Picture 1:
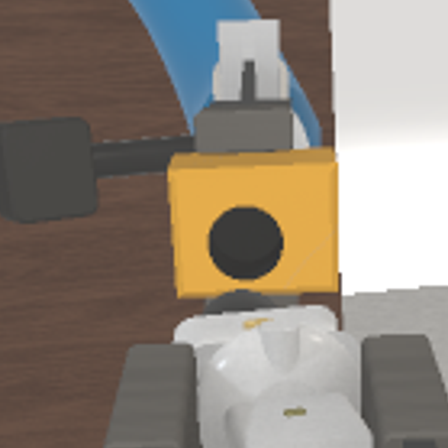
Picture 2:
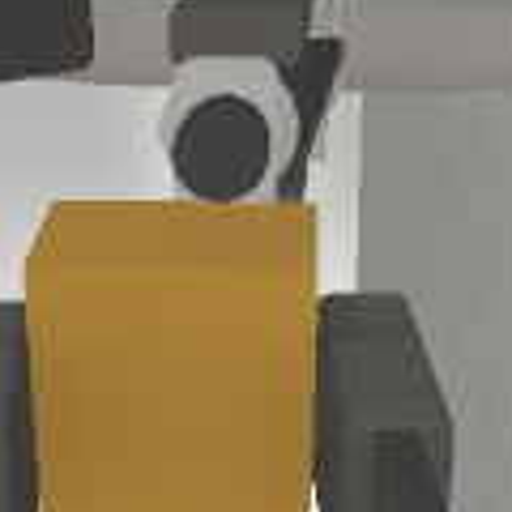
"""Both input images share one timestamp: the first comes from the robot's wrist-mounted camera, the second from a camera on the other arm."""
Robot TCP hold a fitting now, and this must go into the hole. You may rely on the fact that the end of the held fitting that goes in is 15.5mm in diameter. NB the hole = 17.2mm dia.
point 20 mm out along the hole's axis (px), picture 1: (244, 268)
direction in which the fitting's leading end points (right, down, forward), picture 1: [-0.18, -0.40, 0.90]
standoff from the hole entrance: 65.6 mm
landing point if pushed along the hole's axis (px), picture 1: (245, 235)

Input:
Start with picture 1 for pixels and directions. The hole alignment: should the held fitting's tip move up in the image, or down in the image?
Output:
down
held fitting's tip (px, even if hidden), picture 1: (240, 332)
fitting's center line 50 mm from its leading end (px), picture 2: (232, 119)

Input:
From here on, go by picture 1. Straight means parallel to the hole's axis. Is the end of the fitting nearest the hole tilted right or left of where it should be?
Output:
left

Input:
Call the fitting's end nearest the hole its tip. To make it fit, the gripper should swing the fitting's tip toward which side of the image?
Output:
Right
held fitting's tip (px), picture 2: (220, 154)
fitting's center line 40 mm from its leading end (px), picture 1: (288, 422)
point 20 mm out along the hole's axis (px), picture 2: (215, 265)
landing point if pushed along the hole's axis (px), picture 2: (188, 332)
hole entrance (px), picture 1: (245, 243)
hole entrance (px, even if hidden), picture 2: (205, 331)

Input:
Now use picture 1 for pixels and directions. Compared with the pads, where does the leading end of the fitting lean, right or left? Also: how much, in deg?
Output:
left, 11°
